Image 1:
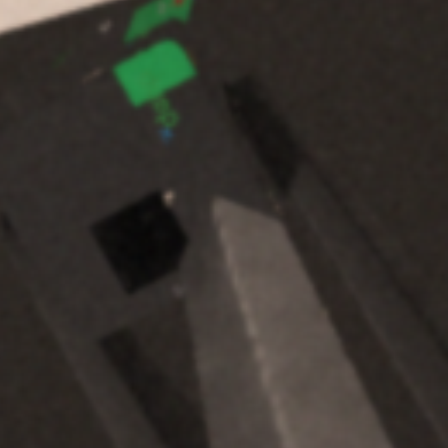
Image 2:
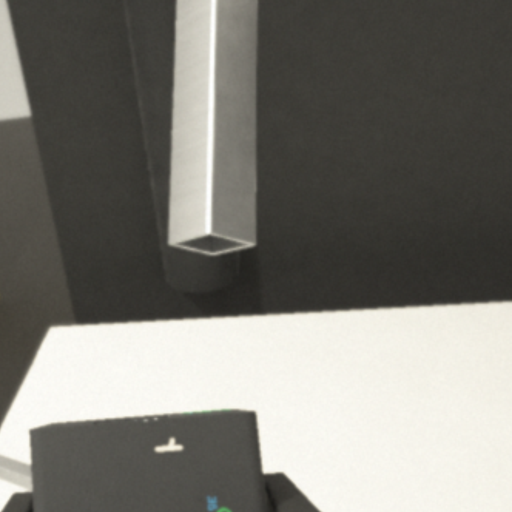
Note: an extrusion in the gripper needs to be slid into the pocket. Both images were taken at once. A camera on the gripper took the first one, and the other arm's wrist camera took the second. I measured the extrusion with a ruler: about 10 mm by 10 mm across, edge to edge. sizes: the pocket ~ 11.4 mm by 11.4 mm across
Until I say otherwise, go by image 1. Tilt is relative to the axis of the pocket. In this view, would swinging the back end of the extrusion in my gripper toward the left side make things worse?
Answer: No
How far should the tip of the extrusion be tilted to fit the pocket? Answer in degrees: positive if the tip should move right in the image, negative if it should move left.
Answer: +4°
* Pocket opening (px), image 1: (143, 242)
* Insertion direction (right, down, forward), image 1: [0.00, -0.15, 0.99]
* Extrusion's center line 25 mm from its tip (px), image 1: (246, 293)
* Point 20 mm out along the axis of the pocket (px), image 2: (120, 288)
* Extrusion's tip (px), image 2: (211, 244)
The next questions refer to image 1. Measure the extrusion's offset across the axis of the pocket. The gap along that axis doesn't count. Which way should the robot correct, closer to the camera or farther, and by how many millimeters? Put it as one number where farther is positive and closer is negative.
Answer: +9.7 mm
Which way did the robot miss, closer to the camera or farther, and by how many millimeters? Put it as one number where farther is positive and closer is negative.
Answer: -9.7 mm
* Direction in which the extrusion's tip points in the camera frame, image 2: [-0.05, 0.98, -0.22]
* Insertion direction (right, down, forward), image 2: [0.08, 0.98, -0.17]
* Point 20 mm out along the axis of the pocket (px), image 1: (132, 291)
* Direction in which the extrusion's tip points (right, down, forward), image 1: [-0.09, -0.04, 1.00]
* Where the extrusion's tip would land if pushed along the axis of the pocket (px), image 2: (228, 411)
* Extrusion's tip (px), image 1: (231, 246)
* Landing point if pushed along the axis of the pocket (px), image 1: (235, 186)
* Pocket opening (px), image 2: (131, 419)
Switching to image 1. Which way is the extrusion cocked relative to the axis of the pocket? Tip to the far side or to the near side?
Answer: Far side
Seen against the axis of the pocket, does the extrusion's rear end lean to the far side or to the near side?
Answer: Near side
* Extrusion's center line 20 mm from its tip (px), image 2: (214, 125)
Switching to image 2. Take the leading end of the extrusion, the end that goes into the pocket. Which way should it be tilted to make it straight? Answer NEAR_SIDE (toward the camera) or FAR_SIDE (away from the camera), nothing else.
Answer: FAR_SIDE
